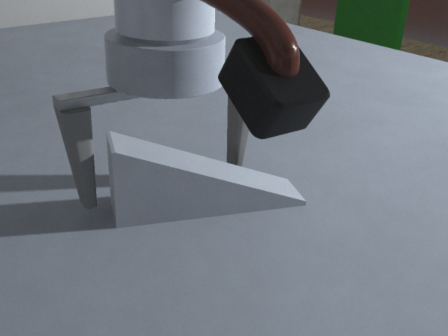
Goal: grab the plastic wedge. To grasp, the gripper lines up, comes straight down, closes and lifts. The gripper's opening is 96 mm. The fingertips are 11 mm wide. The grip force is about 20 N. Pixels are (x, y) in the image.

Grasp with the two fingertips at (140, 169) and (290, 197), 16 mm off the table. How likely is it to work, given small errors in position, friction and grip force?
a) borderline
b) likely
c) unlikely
a
